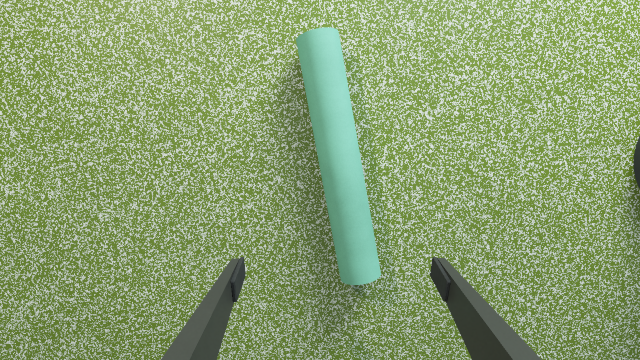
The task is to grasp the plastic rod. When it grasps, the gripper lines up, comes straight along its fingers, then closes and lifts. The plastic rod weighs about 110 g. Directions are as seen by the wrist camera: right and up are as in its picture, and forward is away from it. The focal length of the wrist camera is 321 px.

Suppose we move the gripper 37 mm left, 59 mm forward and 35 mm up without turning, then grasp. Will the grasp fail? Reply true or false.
true

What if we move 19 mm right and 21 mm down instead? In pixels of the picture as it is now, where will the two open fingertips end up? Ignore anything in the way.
(283, 308) and (468, 307)

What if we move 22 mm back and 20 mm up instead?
(233, 233) and (448, 233)

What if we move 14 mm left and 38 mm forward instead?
(236, 250) and (387, 249)

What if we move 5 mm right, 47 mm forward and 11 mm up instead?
(269, 230) and (414, 229)

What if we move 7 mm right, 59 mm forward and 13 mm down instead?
(274, 262) and (411, 262)

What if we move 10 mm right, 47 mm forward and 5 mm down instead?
(277, 254) and (422, 254)

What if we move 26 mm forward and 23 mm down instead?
(255, 292) and (415, 292)

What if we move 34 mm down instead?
(245, 333) and (430, 333)
